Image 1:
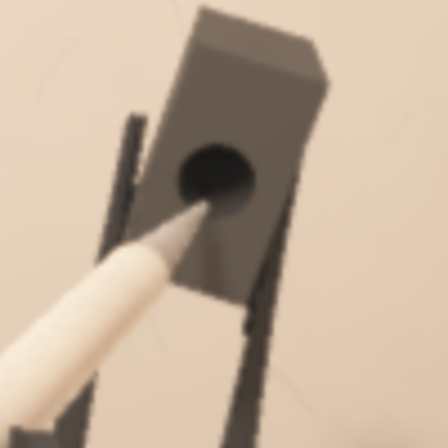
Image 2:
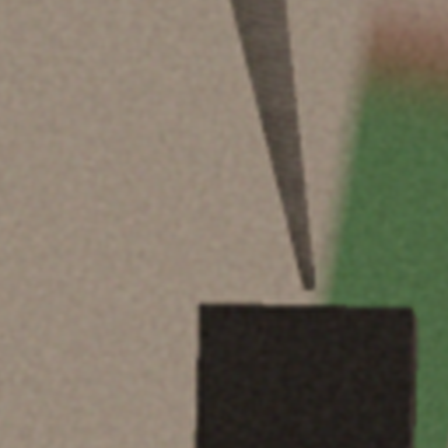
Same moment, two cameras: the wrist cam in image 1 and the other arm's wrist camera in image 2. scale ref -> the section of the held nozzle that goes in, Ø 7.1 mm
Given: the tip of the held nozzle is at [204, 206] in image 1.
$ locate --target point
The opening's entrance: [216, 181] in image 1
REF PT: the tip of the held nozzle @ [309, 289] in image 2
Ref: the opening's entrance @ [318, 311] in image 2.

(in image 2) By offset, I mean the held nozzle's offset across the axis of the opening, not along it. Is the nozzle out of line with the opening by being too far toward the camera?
Yes
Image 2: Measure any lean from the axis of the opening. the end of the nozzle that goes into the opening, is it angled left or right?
right
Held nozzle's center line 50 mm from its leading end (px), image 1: [114, 298]
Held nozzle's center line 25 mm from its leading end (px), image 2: [268, 60]
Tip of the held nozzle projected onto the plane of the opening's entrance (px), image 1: [204, 202]
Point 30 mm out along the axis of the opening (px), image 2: [326, 40]
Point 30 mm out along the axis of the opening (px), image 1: [215, 236]
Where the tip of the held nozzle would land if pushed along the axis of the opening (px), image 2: [309, 310]
